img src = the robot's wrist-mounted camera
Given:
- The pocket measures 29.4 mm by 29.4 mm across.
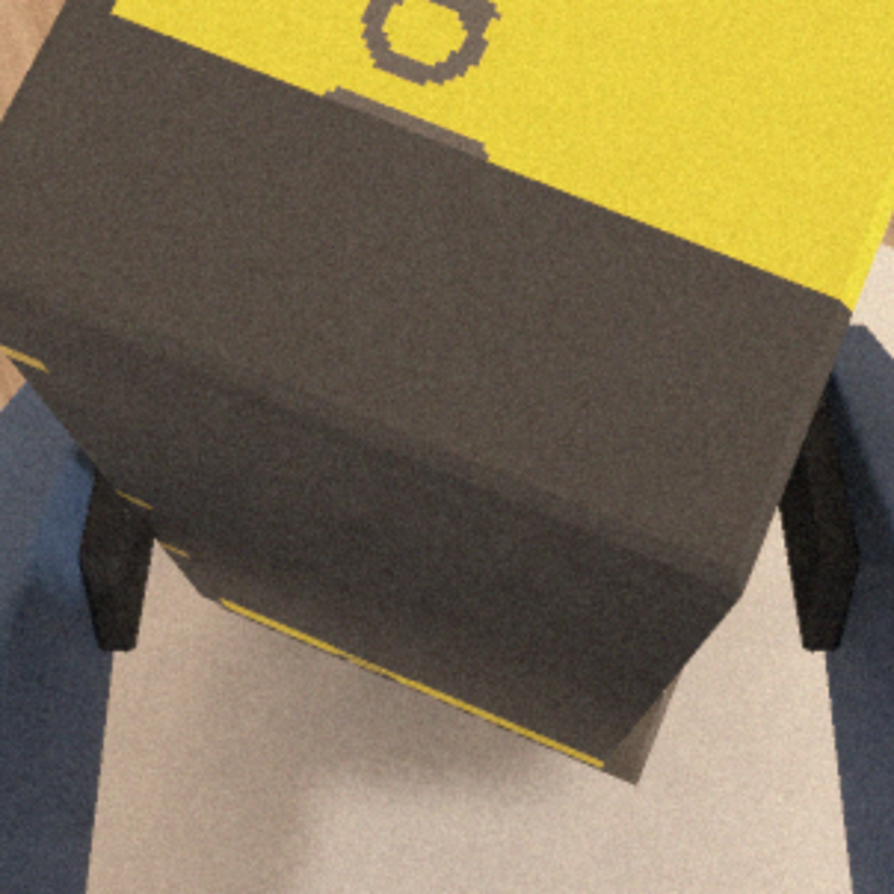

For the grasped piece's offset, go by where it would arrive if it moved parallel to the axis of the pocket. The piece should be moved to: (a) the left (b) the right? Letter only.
b
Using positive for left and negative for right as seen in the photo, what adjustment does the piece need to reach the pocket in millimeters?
-1.9 mm
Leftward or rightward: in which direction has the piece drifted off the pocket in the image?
Leftward
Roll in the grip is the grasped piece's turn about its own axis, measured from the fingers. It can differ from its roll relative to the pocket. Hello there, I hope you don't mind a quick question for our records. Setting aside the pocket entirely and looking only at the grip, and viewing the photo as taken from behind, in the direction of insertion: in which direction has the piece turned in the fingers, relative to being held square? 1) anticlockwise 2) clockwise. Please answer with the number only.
2
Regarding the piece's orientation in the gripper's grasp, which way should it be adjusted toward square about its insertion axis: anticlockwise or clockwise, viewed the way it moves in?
Anticlockwise
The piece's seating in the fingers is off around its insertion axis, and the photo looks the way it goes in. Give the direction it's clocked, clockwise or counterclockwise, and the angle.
clockwise, 23°
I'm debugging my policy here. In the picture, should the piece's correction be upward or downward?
Upward
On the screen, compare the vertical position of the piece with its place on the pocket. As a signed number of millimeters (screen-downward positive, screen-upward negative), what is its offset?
+0.9 mm
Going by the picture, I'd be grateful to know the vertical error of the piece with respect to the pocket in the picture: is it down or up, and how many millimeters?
Down, 0.9 mm
